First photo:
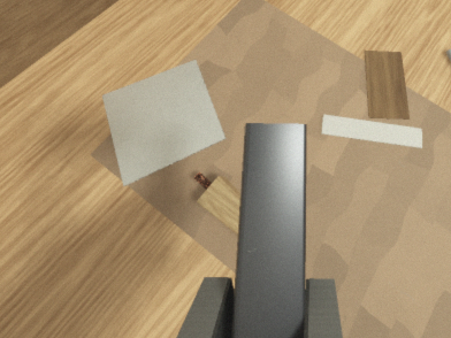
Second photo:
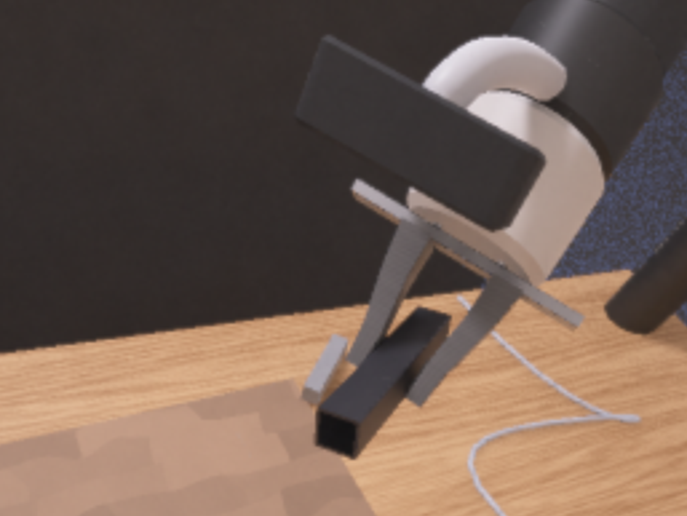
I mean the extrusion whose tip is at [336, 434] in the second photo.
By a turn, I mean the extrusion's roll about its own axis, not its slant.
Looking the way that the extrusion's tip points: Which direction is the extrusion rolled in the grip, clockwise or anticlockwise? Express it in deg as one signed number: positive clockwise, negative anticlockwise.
17
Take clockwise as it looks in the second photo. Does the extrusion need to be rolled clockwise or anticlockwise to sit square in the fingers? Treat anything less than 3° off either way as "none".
clockwise
